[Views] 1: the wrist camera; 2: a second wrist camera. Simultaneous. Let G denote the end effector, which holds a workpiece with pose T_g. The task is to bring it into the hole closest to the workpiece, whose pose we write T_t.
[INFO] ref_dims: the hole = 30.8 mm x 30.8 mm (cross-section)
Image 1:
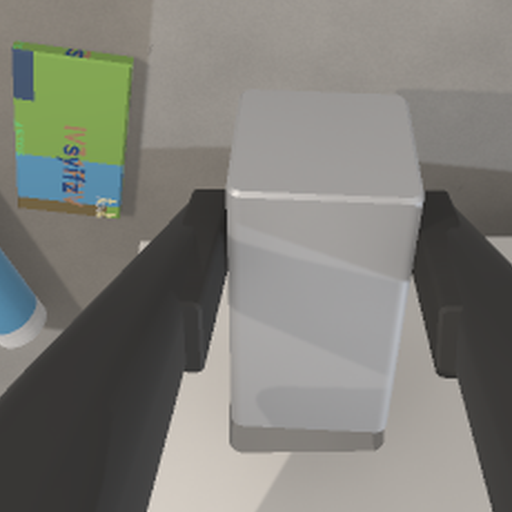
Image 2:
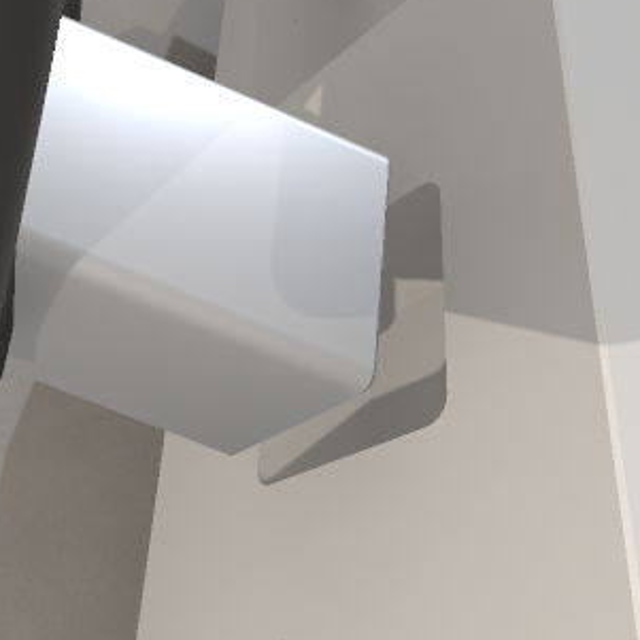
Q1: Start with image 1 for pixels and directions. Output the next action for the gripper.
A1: Swing the workpiece's rear end 6° towards the camera, pivoting on its leading end. Turn it 3° counterclockwise, as seen from its rear end. Shift the workpiece 1.0 mm left. Then slide it straight in.
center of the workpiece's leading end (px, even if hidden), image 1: [309, 367]
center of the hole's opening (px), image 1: [303, 381]
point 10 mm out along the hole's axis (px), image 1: [304, 354]
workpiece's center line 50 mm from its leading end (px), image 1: [321, 176]
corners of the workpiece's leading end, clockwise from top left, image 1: [244, 311], [374, 317], [383, 431], [234, 424]
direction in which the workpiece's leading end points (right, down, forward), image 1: [-0.01, 0.82, 0.58]
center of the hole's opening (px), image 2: [345, 335]
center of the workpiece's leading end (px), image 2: [308, 311]
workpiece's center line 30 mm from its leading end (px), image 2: [76, 216]
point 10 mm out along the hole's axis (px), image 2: [275, 302]
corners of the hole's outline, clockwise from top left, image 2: [272, 277], [439, 173], [448, 419], [255, 490]
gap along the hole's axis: 5.2 mm
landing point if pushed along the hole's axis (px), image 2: [345, 328]
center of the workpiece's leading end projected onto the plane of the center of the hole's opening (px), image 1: [308, 380]
